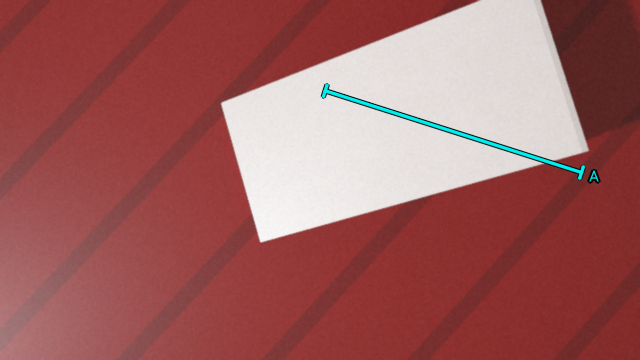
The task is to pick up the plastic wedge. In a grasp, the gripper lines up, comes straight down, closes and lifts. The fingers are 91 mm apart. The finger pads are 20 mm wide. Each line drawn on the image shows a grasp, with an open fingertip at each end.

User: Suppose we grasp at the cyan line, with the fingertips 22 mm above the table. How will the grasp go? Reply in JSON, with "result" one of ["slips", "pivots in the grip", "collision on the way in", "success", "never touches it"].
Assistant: {"result": "slips"}
